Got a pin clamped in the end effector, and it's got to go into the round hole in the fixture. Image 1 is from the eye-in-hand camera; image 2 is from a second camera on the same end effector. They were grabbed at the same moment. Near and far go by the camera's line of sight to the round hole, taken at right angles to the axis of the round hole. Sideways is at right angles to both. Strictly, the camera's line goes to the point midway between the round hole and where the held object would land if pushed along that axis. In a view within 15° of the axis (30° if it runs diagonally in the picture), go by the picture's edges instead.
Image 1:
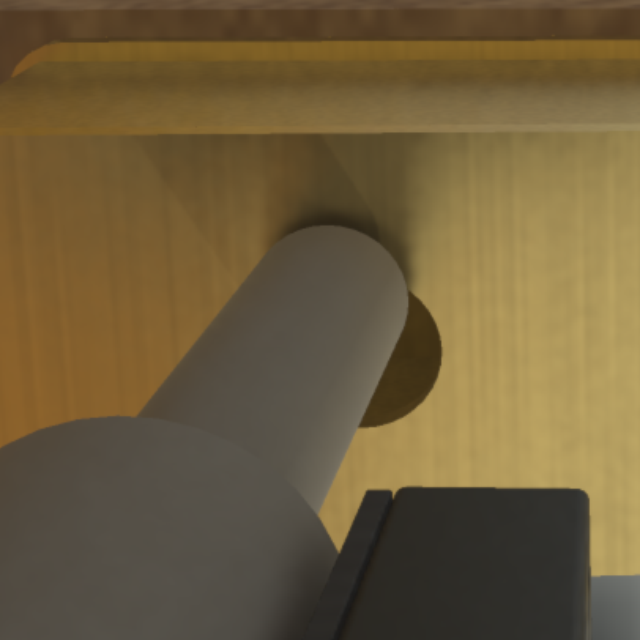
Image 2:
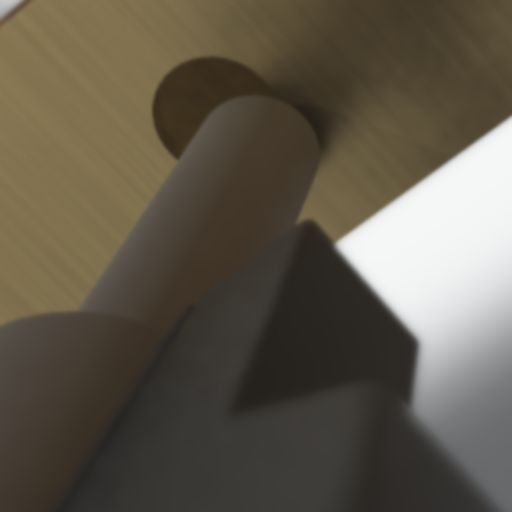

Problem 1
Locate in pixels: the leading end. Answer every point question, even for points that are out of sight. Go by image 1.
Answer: [329, 300]
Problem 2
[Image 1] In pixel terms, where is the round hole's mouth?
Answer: [359, 351]
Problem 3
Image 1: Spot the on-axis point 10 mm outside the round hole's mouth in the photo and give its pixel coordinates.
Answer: [337, 402]
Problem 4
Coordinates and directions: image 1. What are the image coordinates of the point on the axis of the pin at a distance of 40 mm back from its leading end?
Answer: [185, 535]
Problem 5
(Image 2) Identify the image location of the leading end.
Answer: [258, 152]
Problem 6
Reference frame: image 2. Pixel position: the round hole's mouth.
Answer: [216, 117]
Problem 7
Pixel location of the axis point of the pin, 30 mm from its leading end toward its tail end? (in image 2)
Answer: [177, 304]
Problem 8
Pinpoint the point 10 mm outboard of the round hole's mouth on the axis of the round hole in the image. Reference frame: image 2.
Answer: [187, 156]
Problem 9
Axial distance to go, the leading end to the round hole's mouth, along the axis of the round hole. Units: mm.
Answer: 2 mm
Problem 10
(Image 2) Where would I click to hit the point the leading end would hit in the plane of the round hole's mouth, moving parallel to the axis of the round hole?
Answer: [263, 144]
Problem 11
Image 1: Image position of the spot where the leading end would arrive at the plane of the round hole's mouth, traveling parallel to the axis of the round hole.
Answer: [333, 291]
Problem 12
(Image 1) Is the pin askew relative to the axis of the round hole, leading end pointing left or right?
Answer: right
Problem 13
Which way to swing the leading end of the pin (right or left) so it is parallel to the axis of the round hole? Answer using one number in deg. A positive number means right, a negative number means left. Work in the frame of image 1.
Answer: -2
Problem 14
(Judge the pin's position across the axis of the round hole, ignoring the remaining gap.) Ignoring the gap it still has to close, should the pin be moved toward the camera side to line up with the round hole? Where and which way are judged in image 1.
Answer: No
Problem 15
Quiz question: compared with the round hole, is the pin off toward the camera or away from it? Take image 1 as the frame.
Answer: Toward it
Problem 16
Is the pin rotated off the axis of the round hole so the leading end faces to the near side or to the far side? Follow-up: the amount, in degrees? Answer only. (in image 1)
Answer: far side, 1 degree
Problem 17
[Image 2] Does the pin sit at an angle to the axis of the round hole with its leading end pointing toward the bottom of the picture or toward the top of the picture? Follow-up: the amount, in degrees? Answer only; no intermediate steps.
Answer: up, 1 degree
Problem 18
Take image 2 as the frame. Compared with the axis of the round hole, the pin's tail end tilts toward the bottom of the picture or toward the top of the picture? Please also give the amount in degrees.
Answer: down, 1 degree
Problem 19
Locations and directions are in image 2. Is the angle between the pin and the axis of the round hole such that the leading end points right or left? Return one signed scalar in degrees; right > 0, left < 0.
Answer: -2
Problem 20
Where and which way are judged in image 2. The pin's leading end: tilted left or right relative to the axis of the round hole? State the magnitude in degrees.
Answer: left, 2 degrees
